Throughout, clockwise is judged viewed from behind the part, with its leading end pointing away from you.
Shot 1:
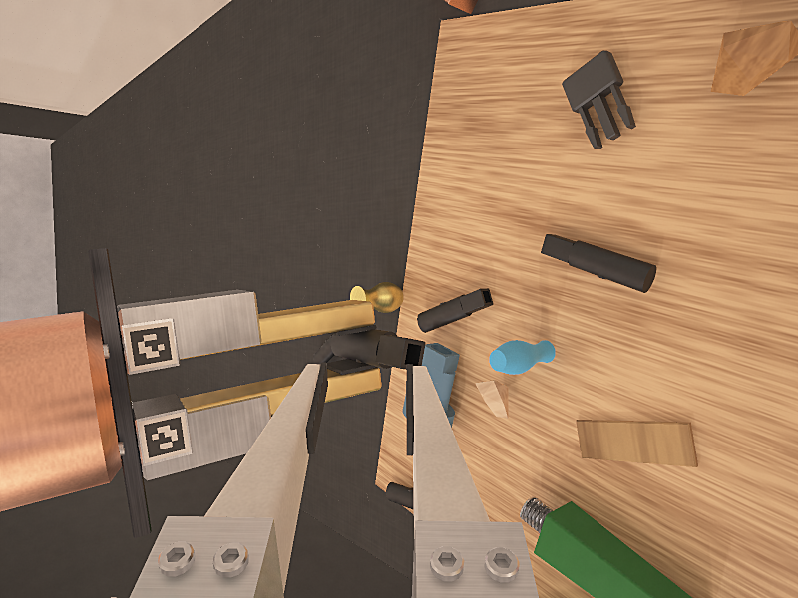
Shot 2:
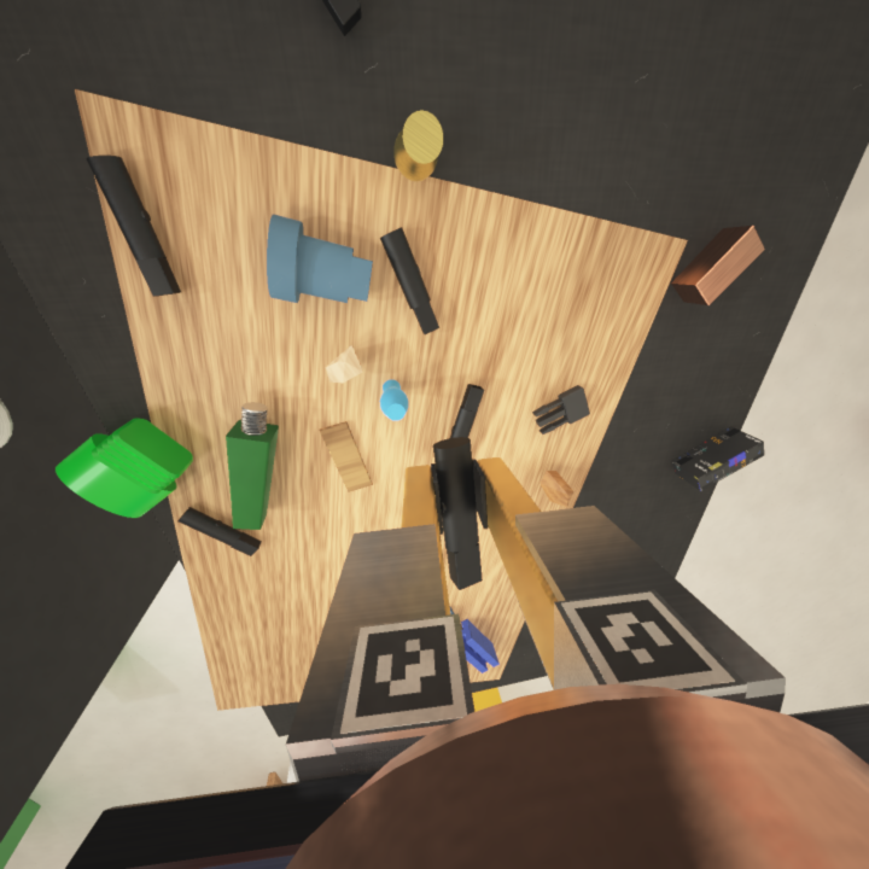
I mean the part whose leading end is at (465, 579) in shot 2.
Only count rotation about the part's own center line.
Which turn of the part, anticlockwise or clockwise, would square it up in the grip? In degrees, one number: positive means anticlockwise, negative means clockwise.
-20
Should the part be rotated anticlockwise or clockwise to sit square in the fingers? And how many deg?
20° clockwise
